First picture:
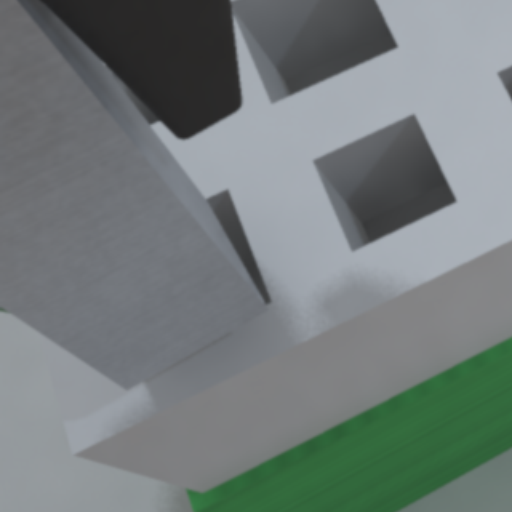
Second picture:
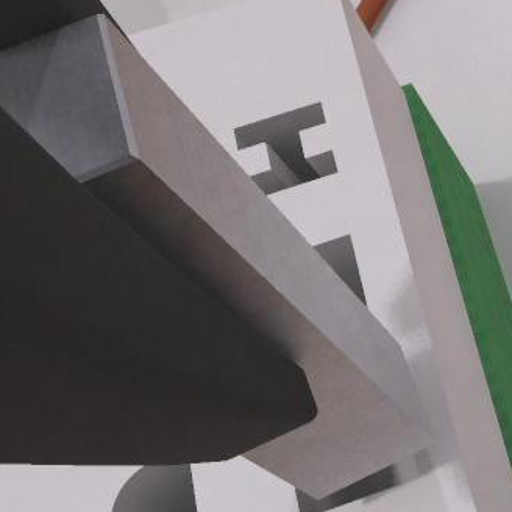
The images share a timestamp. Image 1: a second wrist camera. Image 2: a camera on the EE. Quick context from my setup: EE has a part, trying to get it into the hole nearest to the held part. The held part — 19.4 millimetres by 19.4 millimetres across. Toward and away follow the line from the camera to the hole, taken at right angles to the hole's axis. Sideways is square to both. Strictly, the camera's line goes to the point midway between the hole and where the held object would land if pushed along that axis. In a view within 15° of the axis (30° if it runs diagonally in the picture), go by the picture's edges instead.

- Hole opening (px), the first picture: (183, 275)
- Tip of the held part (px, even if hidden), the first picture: (169, 291)
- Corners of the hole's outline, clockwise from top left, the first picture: (98, 248), (228, 188), (272, 302), (136, 367)
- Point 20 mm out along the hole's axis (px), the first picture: (111, 222)
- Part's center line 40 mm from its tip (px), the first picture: (22, 148)
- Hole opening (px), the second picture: (348, 443)
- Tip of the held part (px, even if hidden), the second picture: (361, 420)
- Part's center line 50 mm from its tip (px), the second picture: (158, 251)
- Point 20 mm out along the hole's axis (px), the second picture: (288, 410)
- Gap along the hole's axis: 7.7 mm
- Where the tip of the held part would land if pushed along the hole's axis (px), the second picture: (381, 432)
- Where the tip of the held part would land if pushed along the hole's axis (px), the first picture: (194, 308)
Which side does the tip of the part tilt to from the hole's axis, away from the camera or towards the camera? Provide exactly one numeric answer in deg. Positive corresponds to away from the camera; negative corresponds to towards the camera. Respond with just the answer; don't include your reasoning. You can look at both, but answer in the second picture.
-4
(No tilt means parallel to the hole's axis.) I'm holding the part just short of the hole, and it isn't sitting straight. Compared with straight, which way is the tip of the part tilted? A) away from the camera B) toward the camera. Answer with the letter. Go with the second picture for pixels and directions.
B
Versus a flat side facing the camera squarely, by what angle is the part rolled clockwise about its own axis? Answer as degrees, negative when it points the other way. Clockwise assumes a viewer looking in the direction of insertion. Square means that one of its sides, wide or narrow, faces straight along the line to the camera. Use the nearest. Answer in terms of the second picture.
+25
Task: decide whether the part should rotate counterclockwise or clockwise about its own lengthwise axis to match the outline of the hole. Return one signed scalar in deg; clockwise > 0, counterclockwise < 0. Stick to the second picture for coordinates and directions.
+7
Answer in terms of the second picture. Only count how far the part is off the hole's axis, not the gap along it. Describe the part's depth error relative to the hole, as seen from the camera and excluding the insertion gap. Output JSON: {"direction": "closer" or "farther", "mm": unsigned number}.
{"direction": "closer", "mm": 3.7}
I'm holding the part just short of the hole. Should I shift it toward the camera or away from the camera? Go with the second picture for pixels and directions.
I should shift it away from the camera.
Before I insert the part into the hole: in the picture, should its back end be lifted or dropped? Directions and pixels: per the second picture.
Dropped
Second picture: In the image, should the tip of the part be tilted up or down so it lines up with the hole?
up
